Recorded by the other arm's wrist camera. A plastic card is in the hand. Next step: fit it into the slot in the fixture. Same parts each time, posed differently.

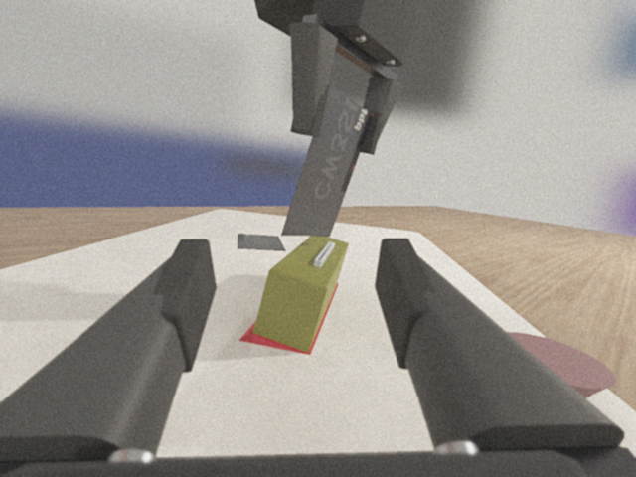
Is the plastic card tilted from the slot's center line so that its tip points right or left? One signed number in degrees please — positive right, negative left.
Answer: -3
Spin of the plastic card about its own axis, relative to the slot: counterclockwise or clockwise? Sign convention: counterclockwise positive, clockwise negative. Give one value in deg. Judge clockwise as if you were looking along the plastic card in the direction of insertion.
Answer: -25
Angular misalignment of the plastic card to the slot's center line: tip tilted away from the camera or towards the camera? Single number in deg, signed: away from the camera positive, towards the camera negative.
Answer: 0
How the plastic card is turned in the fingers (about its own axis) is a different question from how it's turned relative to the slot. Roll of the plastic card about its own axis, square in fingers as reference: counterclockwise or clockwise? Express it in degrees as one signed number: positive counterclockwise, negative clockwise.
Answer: +3
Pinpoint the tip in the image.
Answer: x=307, y=236
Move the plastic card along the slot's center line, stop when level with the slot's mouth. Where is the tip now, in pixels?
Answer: x=305, y=244
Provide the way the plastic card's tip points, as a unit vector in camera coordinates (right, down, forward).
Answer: [-0.32, 0.92, 0.24]

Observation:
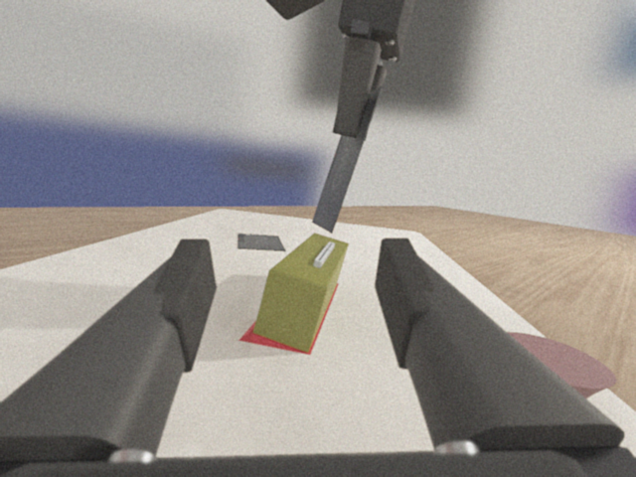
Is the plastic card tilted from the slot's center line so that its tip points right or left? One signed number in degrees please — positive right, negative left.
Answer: -3
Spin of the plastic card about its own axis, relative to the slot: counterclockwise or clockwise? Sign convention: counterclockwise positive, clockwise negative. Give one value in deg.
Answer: +22
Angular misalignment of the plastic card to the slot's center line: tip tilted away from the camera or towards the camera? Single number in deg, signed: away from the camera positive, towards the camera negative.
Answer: -8
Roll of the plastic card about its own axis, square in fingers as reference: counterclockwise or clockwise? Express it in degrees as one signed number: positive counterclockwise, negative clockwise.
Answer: +25
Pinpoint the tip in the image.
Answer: x=320, y=227
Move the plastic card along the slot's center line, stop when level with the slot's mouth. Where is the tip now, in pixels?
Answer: x=315, y=247
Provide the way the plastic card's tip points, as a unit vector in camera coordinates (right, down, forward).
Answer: [-0.32, 0.94, 0.10]

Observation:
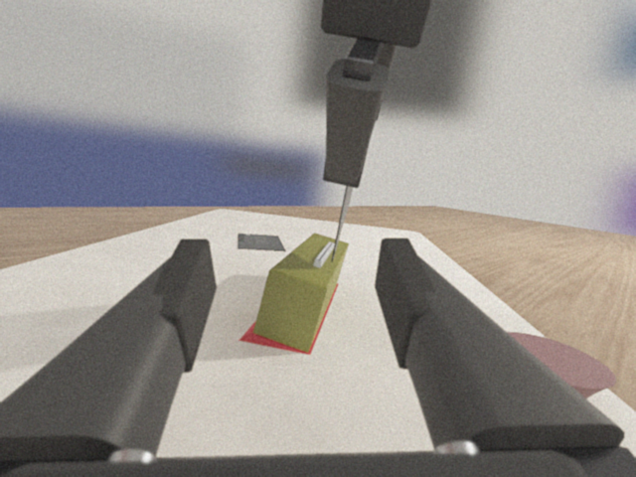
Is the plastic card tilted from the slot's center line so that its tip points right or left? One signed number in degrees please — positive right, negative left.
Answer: +4
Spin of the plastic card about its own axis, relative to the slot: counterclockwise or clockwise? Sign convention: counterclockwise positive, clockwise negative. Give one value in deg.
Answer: +3
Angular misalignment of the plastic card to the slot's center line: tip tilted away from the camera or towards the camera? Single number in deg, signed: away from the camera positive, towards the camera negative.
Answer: +35
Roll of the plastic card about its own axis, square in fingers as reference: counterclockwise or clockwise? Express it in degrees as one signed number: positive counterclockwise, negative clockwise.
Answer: 0
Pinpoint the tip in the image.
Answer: x=341, y=229
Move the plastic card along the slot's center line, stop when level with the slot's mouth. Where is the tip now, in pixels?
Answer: x=333, y=255
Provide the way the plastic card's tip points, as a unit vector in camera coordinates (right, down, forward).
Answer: [-0.07, 0.67, 0.74]

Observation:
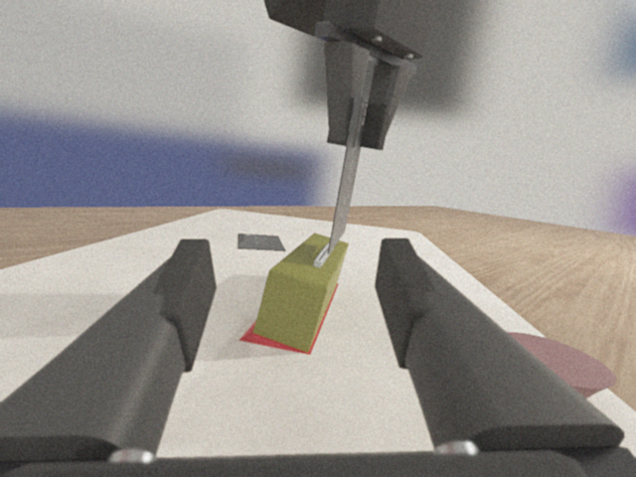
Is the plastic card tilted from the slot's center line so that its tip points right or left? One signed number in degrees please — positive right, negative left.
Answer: +6
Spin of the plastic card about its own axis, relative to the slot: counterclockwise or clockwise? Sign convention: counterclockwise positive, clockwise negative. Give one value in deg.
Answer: -3
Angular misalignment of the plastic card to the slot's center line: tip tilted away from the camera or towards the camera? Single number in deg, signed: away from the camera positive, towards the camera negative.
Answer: +5
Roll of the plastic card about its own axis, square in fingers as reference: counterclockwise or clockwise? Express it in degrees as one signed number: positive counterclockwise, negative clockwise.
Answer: +27
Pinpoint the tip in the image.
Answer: x=337, y=242
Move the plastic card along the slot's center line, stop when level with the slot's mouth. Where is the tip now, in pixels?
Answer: x=333, y=253
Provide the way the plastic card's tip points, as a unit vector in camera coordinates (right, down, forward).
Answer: [-0.15, 0.94, 0.31]

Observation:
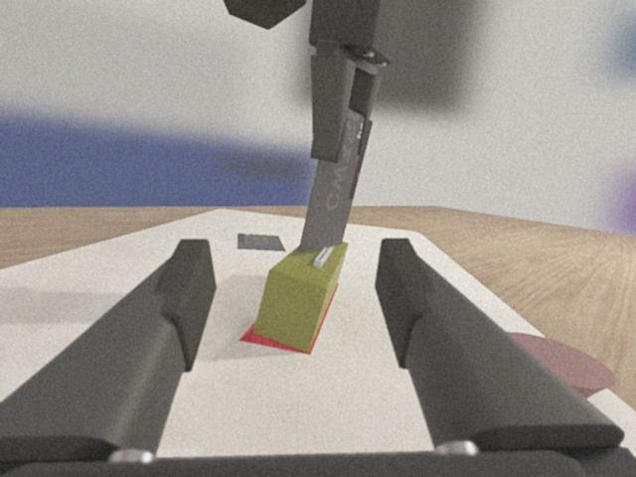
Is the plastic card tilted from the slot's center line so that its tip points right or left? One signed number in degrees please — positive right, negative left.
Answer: +2
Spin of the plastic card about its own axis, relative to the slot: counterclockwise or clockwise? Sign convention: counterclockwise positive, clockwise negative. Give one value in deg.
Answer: -22
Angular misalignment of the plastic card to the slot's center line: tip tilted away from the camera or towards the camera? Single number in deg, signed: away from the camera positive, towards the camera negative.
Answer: 0
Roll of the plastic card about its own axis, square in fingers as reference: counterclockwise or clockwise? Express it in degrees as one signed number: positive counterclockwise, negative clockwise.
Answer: -13
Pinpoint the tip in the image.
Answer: x=321, y=247
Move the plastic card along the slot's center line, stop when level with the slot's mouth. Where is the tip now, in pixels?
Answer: x=321, y=249
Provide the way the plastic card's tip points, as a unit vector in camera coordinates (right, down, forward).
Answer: [-0.22, 0.95, 0.23]
